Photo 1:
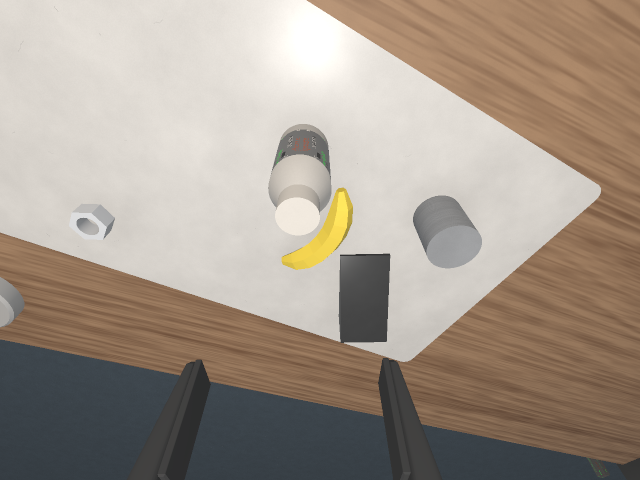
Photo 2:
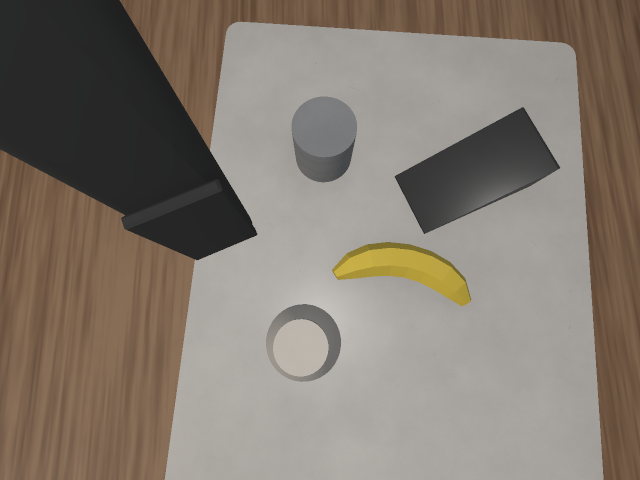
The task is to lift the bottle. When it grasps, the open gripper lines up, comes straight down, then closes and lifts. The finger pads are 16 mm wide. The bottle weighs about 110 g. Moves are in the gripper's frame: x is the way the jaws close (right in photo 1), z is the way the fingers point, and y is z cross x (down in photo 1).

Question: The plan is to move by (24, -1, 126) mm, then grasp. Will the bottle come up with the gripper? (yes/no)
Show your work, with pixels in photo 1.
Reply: Open fingertips: (291, 199) and (386, 198)
Their height above the table: 93 mm
Way in: a finger hits the bottle at (287, 226).
Answer: no
